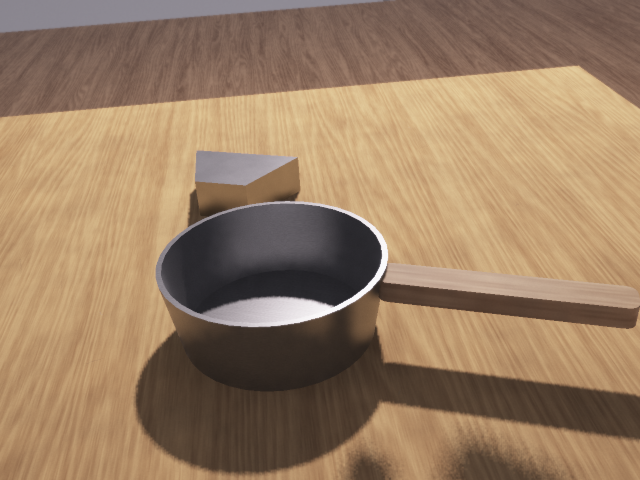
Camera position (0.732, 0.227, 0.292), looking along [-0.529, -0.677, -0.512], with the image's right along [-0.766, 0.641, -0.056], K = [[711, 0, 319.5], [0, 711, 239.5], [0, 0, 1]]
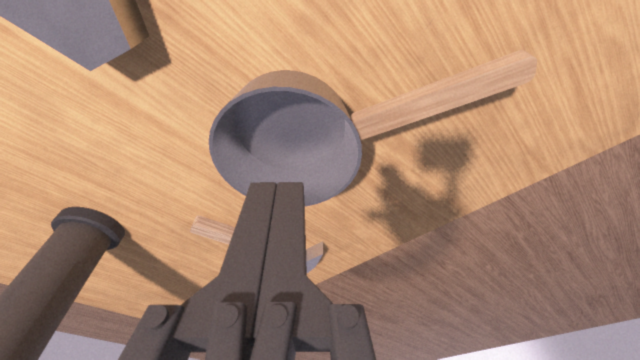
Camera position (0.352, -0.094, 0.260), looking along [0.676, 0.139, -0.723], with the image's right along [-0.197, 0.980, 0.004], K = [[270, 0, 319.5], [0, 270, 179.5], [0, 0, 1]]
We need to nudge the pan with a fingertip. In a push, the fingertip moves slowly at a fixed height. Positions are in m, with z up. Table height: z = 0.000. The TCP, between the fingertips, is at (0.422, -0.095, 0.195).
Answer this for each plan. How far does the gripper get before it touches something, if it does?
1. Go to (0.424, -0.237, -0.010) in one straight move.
About 0.223 m
